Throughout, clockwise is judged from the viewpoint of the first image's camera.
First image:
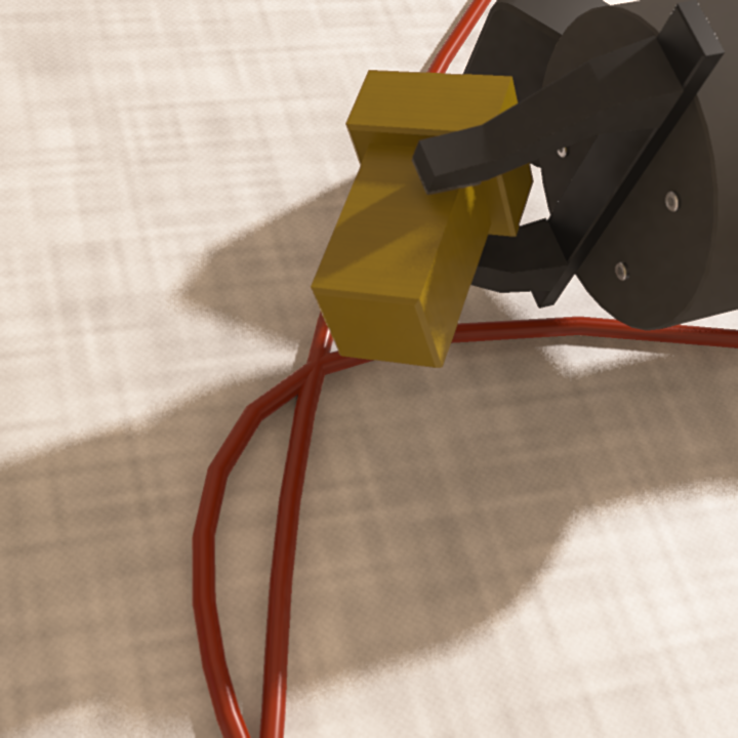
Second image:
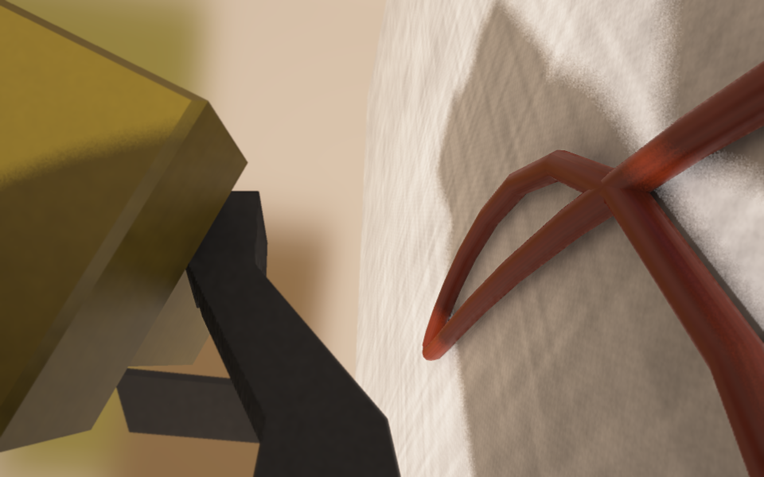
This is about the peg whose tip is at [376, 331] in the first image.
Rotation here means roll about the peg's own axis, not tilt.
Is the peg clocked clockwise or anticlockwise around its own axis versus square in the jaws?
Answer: anticlockwise
